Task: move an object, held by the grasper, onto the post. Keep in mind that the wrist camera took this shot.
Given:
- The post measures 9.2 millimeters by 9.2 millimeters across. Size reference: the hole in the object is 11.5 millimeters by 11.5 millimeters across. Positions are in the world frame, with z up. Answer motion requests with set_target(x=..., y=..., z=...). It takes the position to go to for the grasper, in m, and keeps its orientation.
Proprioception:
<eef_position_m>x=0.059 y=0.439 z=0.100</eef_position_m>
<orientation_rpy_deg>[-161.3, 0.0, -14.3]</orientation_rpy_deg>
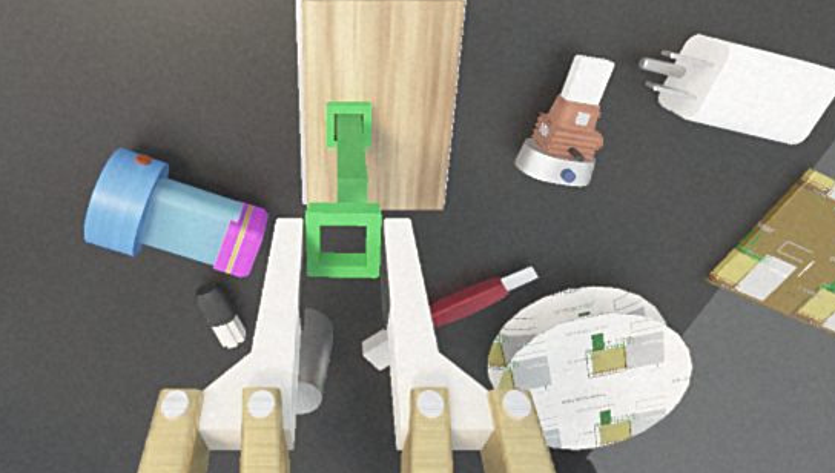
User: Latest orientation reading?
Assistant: [-161.3, 0.0, -14.3]
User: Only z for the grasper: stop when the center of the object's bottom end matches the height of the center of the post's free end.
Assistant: set_target(x=0.059, y=0.439, z=0.075)
